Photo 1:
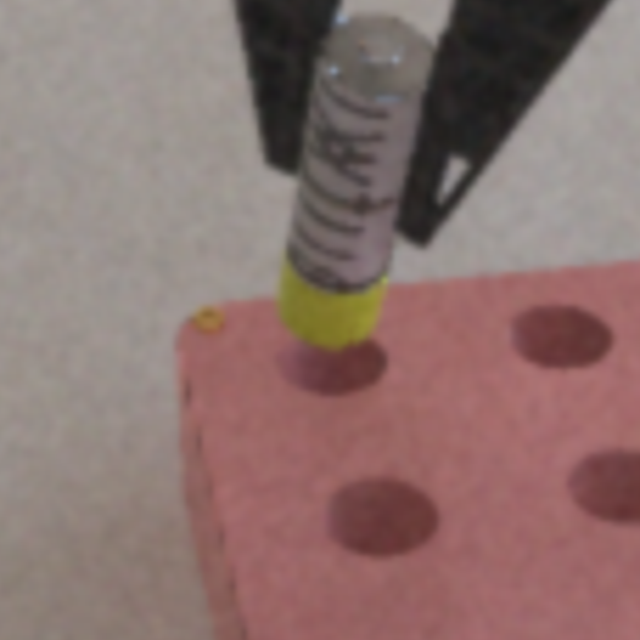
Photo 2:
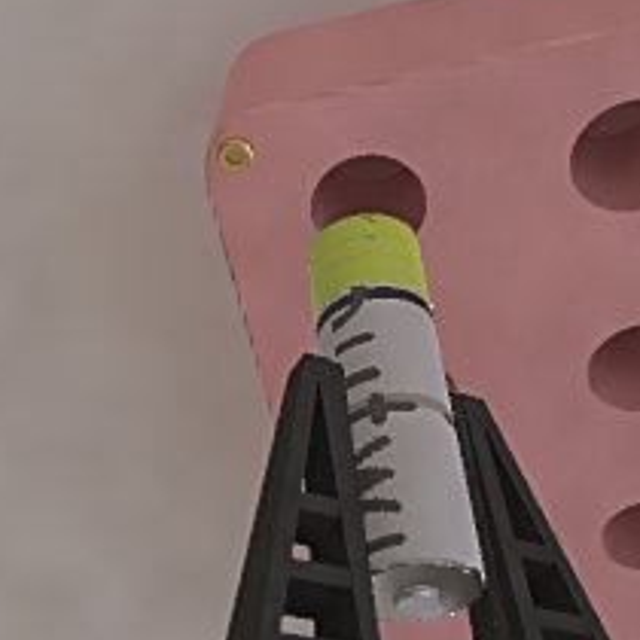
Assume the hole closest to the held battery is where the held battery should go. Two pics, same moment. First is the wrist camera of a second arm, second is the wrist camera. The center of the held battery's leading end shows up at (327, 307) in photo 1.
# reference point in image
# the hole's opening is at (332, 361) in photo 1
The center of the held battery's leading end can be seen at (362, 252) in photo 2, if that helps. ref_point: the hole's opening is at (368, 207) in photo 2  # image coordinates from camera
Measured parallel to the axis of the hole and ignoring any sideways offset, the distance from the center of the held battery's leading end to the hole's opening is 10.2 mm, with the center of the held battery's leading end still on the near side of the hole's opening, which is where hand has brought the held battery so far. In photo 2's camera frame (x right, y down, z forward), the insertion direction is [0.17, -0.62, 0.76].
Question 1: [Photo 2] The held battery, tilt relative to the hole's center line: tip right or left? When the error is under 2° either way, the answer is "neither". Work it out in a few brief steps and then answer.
Tip at (362, 252)
50 mm back along its center line: (416, 594)
If it were straight, that would be at (355, 511)
The difference has a component of 65.4 px right
At about 10.12 px/mm, that's 65.4 / 10.12 = 6.5 mm
Its back end leans asin(6.5 / 50) = 7° that way, so its tip points left
Answer: left

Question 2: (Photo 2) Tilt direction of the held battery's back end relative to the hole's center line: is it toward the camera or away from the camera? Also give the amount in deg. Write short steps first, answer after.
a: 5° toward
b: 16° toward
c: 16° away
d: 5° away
Tip at (362, 252)
50 mm back along its center line: (416, 594)
If it were straight, that would be at (355, 511)
The difference has a component of 96.1 px away from the camera
At about 7.05 px/mm, that's 96.1 / 7.05 = 13.6 mm
Its back end leans asin(13.6 / 50) = 16° that way, so its tip points toward the camera
Answer: c

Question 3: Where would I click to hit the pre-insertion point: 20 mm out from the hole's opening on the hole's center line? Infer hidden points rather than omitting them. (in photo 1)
(332, 244)

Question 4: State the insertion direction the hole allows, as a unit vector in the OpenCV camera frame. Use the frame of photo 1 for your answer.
[-0.07, 0.74, 0.66]

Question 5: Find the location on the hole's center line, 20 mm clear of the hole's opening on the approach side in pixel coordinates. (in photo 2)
(366, 284)

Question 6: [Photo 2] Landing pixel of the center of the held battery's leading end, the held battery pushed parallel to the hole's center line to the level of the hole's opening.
(362, 215)

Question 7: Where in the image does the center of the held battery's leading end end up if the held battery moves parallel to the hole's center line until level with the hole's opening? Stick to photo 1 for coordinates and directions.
(327, 366)

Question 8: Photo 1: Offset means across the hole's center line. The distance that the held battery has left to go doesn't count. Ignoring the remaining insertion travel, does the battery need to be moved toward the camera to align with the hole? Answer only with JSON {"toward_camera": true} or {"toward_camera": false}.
{"toward_camera": false}
